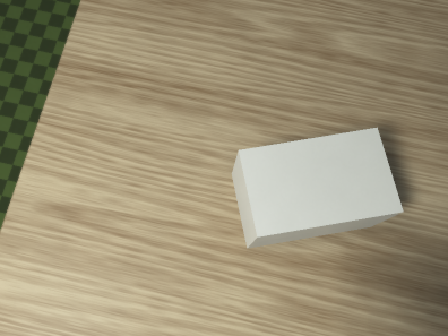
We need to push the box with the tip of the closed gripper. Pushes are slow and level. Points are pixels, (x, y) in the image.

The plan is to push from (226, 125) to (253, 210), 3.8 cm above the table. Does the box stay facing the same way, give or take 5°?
No.
